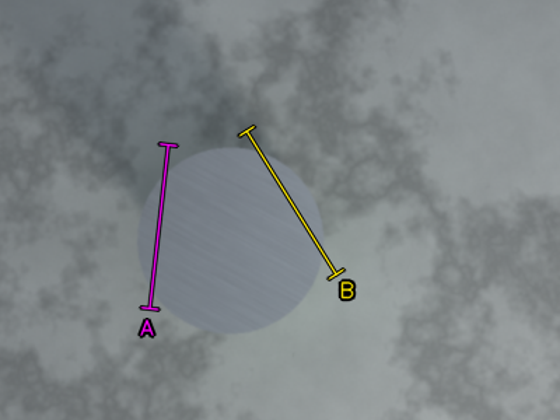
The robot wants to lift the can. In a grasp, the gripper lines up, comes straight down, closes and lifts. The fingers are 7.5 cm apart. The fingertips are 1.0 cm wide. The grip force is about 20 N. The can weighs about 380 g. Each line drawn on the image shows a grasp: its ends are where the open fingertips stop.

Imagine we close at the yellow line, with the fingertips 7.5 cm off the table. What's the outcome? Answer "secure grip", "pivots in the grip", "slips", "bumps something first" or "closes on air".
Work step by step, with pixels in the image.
Open fingertips: (246, 131) and (336, 274)
Way in: clear.
The fingers overlap it by 3.5 cm from their tips.
They meet a corner or a slope.
That's too steep for friction to hold.
Answer: slips
